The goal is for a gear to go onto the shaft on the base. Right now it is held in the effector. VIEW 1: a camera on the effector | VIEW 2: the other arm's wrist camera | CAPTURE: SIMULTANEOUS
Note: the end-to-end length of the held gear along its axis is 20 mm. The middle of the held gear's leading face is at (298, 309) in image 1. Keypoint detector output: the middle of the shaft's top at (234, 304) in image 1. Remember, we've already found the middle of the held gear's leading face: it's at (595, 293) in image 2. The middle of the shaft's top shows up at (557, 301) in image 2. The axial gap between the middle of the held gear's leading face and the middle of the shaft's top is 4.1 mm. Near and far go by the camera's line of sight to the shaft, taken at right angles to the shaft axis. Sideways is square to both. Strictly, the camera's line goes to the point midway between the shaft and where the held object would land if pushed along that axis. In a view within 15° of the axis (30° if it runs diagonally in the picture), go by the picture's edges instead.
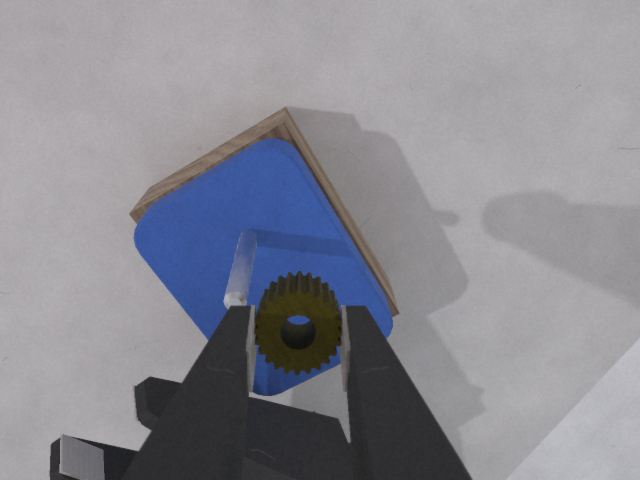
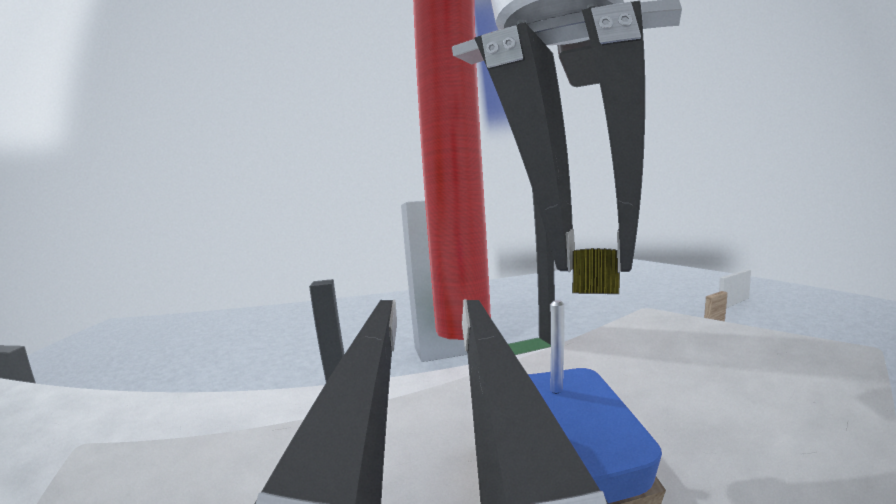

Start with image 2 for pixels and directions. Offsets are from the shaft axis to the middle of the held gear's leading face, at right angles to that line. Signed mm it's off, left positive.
-18.9 mm
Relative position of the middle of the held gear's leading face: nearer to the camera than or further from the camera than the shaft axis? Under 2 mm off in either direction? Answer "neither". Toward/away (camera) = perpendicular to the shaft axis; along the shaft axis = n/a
Nearer
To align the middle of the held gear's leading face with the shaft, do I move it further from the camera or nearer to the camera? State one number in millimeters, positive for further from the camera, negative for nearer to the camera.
+3.3
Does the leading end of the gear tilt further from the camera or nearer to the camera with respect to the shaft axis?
Nearer
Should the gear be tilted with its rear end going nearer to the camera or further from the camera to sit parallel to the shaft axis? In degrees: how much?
Nearer, 14°
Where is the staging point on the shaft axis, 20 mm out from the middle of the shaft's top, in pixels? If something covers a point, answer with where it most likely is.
(556, 260)
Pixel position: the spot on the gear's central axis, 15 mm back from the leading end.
(596, 262)
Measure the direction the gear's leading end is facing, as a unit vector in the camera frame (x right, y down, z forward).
[-0.05, 0.99, -0.09]
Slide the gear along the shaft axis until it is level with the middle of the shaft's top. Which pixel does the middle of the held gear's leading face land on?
(595, 302)
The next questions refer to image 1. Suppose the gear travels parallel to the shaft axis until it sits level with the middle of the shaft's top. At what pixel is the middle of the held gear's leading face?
(298, 302)
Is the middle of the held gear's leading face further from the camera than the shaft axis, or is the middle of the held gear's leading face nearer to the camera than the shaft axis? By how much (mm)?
Nearer, 2.7 mm
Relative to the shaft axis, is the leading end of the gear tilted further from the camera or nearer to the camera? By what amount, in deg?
Further, 14°
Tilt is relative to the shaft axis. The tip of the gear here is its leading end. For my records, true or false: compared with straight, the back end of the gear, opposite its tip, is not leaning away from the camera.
True
